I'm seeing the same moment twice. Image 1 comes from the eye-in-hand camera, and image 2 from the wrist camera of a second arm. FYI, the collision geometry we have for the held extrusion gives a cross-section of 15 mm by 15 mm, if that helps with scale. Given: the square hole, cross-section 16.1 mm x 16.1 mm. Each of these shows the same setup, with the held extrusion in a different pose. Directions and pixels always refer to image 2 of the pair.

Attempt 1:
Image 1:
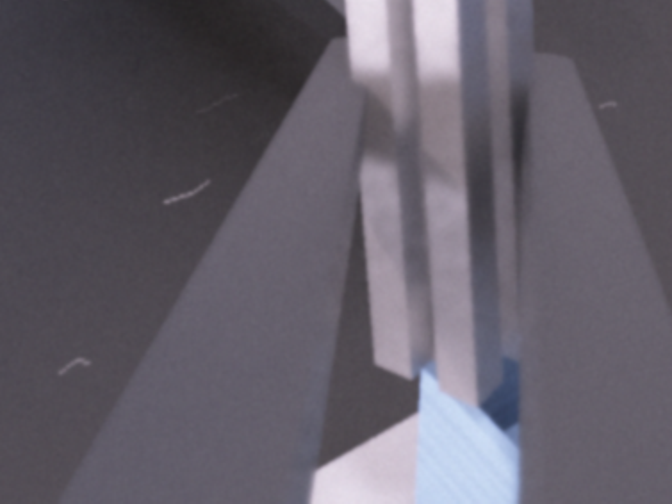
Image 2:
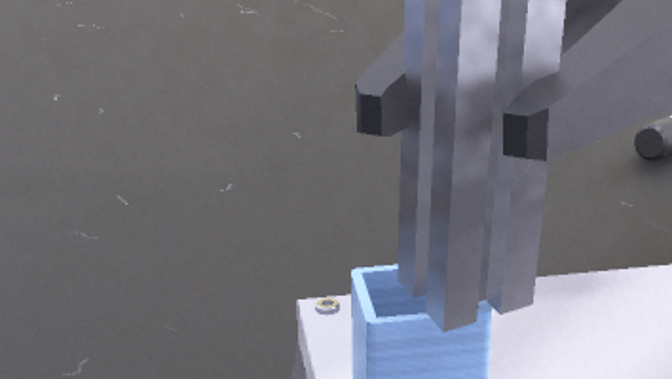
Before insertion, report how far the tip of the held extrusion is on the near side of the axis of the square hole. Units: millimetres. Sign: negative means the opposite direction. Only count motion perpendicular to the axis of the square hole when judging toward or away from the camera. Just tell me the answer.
5
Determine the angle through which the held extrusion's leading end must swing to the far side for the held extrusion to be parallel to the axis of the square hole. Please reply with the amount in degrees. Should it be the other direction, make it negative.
-9.6
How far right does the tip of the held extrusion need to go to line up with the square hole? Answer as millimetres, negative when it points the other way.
-7
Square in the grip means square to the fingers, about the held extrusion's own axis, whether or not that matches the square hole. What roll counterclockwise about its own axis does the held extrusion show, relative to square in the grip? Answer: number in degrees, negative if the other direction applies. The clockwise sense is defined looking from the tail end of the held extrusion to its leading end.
-32.4

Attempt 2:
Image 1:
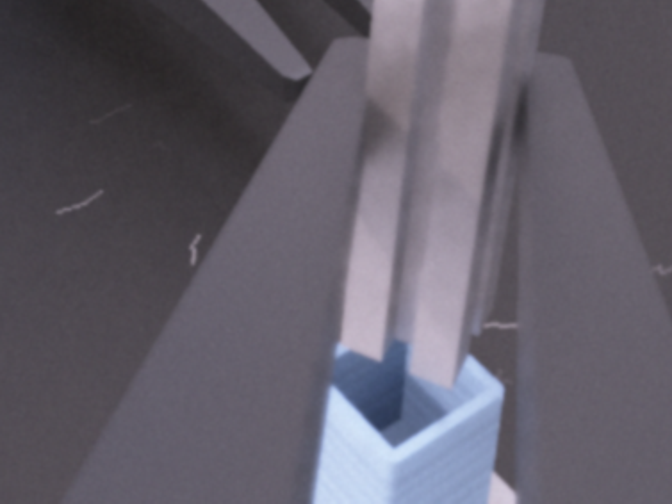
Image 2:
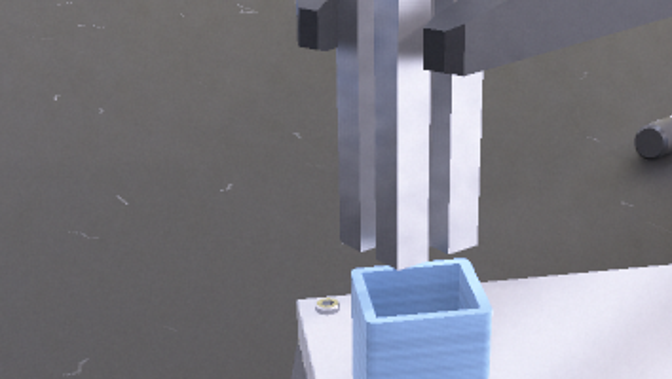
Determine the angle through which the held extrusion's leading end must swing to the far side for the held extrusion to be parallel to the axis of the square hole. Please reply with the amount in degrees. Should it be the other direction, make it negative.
2.7
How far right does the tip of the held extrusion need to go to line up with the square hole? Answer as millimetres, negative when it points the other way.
2
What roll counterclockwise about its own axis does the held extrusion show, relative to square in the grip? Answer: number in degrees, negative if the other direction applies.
-18.6

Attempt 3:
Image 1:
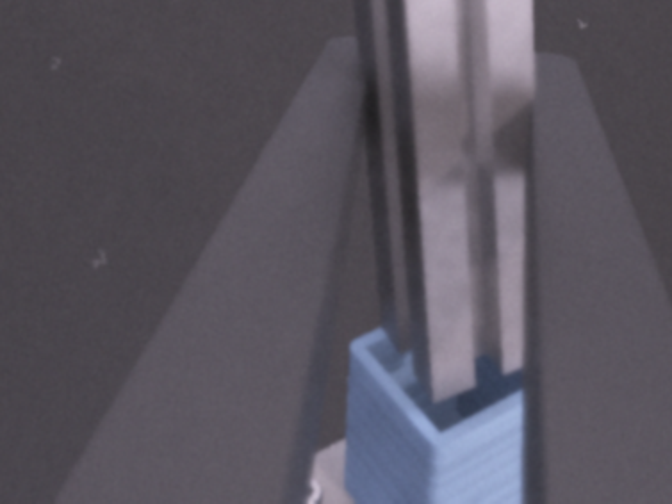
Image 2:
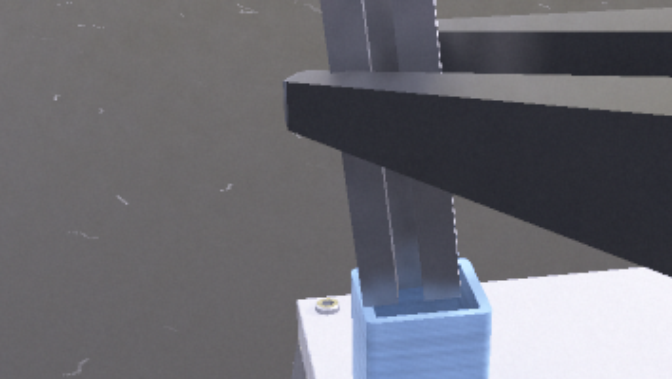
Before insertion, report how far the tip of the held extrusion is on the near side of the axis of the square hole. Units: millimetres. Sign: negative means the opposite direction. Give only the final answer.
-1
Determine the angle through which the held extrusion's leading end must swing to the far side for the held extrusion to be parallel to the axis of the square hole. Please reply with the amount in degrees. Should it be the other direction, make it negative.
-4.6
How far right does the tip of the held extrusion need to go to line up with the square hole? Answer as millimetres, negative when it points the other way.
1
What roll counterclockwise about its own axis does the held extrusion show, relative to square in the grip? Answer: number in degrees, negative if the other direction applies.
29.5
